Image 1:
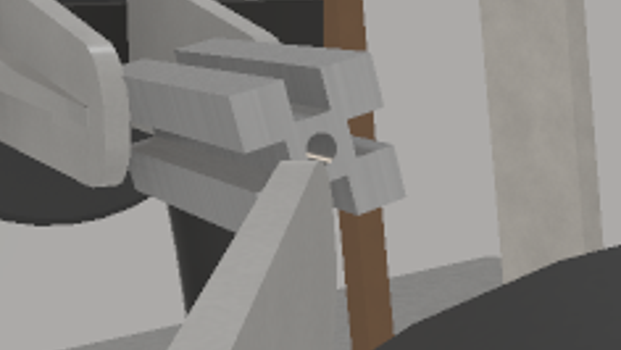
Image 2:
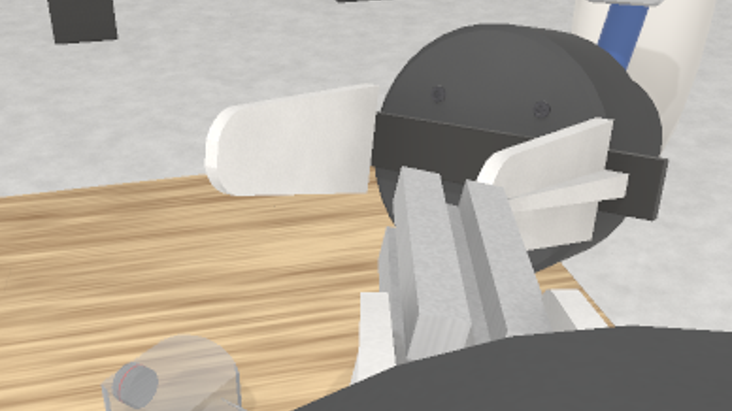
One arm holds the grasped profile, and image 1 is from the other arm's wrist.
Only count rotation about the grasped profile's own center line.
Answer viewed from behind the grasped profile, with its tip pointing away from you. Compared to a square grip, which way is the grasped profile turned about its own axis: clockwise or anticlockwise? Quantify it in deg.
Clockwise, 13°
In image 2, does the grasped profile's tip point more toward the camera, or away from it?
Away
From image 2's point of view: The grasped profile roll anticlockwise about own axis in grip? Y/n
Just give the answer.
No
